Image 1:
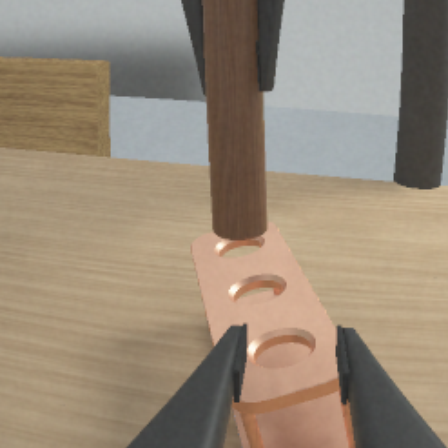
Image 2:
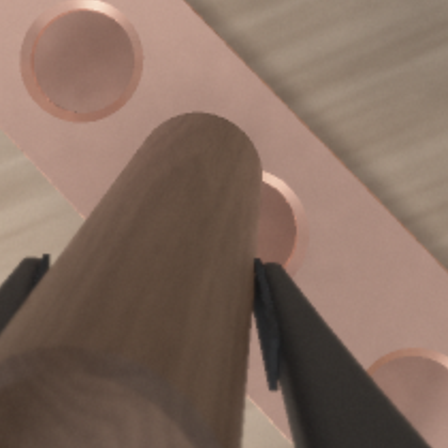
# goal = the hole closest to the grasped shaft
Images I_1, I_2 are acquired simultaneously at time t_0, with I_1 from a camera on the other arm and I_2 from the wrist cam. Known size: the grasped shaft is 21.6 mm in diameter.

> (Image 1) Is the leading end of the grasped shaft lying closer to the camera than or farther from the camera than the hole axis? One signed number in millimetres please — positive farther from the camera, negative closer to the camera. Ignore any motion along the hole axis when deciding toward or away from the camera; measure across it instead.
-16.5
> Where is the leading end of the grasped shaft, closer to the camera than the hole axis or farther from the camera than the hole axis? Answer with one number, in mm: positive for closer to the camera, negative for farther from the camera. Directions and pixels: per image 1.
16.5
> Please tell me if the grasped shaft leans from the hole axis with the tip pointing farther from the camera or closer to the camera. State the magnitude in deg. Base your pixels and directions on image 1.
4° closer
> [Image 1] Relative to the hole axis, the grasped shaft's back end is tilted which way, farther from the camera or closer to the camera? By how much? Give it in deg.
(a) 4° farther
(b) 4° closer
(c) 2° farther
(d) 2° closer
a
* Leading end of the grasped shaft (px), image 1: (240, 232)
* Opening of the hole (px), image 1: (257, 289)
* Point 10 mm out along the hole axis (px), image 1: (252, 269)
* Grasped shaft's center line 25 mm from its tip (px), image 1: (237, 170)
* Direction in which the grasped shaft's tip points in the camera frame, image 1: [0.02, 0.97, 0.22]
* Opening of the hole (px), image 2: (244, 232)
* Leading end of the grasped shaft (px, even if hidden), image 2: (199, 174)
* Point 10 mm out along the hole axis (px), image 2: (247, 238)
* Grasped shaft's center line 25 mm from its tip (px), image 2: (185, 211)
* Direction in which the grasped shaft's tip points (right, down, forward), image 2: [0.14, -0.05, 0.99]
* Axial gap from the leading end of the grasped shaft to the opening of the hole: 35.4 mm
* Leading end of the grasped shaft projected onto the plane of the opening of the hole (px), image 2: (198, 164)
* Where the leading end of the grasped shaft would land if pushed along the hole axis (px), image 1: (258, 308)
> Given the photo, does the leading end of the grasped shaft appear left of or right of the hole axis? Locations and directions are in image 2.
Left
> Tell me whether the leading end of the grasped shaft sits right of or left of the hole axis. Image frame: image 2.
Left
